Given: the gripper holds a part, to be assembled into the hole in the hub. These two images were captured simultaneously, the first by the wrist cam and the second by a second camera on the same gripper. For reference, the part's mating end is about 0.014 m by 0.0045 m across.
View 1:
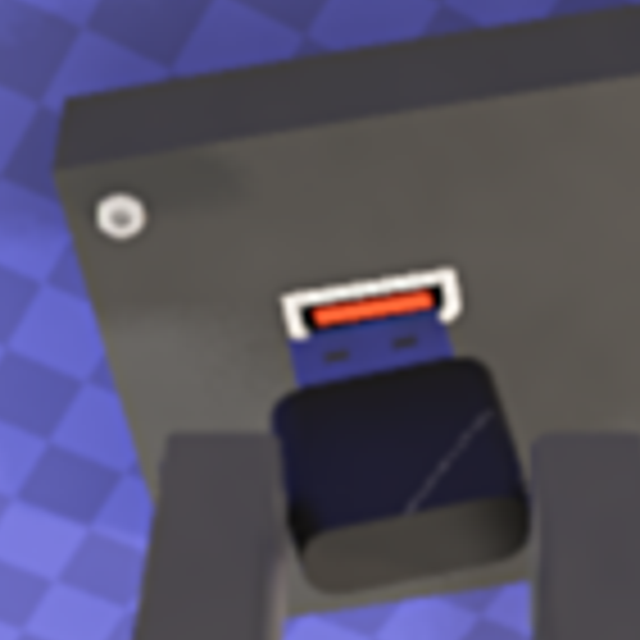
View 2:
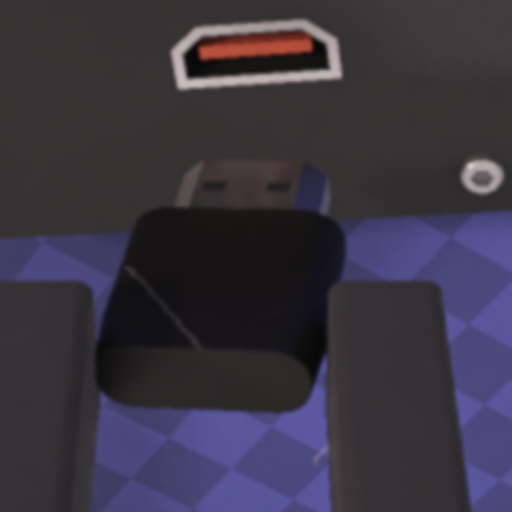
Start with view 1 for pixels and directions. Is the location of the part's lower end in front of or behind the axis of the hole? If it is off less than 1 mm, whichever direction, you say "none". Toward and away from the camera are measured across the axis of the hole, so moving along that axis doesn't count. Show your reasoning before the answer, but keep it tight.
View 1: tip at [367, 341], hole at [373, 313]
View 2: tip at [256, 177], hole at [254, 53]
Let g be the gap along the axis, d the offset away from view 1's camera, and s the offset to the right in view 1
s ≈ -0.8 mm
In view 1 it looks 2.5 mm out along the axis: 0.59 g + 0.81 d = 2.5
In view 2 it looks 11.8 mm out along the axis: 0.56 g - 0.82 d + 0.13 s = 11.8
Solving: g = 12.5 mm, d = -6.0 mm
Final answer: In front
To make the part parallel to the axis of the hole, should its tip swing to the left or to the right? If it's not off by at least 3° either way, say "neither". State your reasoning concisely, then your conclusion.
Tip at [367, 341]
20 mm back along its center line: [401, 483]
If it were straight, that would be at [379, 487]
The difference has a component of 22.8 px to the right
At about 12.09 px/mm, that's 22.8 / 12.09 = 1.9 mm
Its back end leans asin(1.9 / 20) = 5° that way, so its tip points to the left
Final answer: Right
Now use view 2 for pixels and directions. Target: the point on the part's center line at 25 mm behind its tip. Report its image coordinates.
[207, 356]
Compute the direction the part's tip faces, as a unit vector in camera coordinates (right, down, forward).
[0.17, -0.61, 0.78]
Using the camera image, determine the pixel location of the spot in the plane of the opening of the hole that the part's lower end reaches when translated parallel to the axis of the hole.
[265, 103]
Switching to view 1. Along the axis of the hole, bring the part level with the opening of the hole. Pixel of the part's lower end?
[360, 263]
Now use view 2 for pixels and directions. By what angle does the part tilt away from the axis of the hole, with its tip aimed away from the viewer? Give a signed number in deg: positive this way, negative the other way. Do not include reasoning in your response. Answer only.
-1
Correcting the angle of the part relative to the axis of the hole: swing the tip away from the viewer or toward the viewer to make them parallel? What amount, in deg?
Away, 1°
